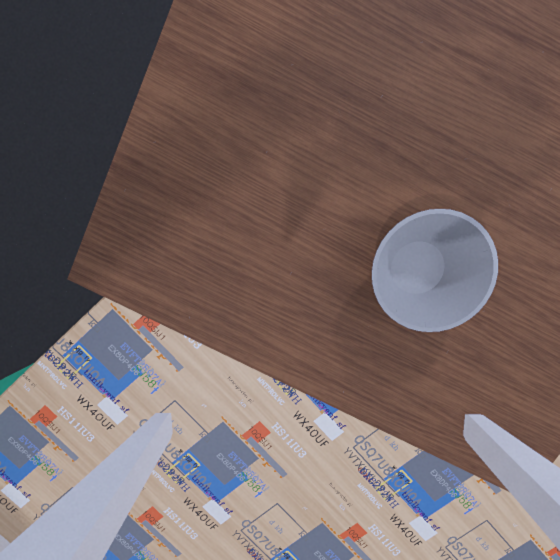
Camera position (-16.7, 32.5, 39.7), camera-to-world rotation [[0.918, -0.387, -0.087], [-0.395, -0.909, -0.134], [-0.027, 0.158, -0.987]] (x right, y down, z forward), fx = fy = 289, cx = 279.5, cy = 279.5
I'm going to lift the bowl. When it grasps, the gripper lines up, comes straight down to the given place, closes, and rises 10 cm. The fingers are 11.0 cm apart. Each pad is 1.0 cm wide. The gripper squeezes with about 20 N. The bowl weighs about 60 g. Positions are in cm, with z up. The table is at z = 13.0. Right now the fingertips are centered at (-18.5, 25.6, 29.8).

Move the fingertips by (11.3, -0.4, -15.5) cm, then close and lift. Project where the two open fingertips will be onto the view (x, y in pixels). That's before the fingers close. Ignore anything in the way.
(357, 269) and (484, 268)

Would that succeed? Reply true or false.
true

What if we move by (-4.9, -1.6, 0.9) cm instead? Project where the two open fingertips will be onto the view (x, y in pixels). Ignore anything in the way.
(66, 519) and (362, 524)

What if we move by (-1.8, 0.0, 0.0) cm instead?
(131, 438) and (418, 440)
